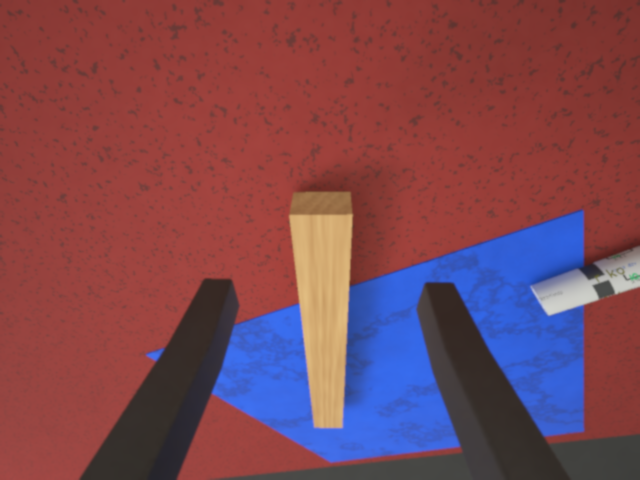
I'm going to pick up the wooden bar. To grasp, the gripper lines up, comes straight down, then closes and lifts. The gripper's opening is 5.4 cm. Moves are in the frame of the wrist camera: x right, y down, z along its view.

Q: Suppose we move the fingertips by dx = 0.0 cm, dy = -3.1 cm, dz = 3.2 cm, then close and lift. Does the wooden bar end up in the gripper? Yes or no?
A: Yes

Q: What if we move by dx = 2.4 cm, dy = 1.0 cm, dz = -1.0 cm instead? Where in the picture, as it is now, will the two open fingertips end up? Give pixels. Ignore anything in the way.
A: (316, 339) and (524, 344)

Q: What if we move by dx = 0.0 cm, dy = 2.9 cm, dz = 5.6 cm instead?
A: (268, 333) and (381, 336)

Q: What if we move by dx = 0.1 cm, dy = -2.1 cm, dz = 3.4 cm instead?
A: (262, 227) and (394, 229)

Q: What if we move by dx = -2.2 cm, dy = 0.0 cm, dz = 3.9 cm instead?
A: (210, 277) and (337, 279)

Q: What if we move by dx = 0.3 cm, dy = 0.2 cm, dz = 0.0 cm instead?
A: (247, 299) and (431, 303)

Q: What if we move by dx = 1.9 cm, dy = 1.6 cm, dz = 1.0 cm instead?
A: (302, 336) and (468, 340)

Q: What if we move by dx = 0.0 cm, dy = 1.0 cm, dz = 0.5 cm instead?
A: (240, 321) and (414, 325)
